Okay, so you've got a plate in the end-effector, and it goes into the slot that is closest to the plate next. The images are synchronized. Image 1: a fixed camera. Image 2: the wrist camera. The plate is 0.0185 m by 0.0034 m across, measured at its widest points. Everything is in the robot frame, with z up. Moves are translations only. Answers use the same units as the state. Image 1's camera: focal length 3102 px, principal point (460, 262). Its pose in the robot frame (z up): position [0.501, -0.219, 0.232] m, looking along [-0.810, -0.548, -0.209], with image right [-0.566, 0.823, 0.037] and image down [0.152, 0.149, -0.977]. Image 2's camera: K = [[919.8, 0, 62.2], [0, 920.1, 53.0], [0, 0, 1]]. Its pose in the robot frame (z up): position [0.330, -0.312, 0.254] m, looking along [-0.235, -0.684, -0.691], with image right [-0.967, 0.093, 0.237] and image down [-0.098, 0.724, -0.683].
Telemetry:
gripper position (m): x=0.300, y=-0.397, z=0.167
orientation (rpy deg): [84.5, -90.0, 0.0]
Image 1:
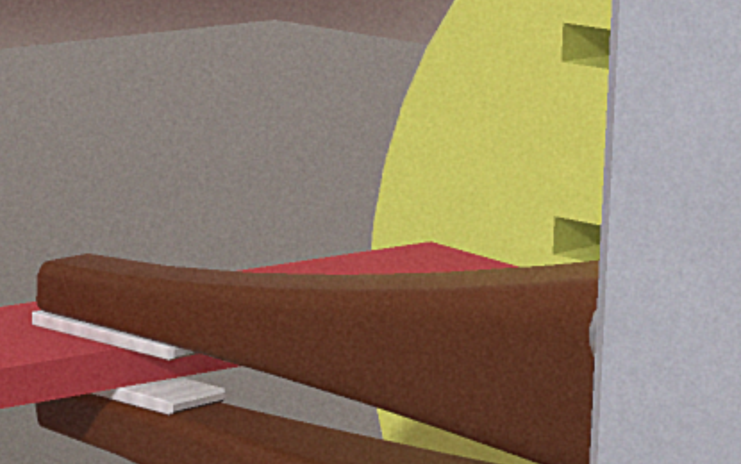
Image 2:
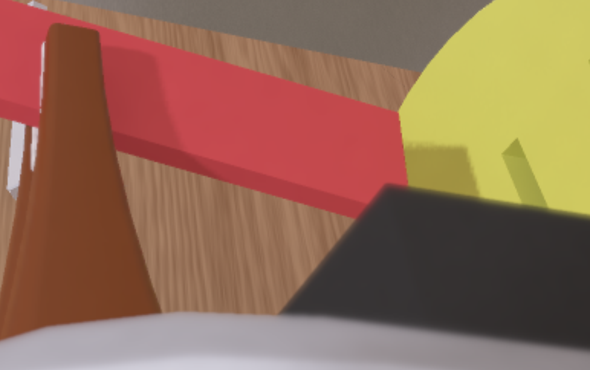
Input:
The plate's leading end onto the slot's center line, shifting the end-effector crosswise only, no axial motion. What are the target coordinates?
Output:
x=0.300, y=-0.395, z=0.167
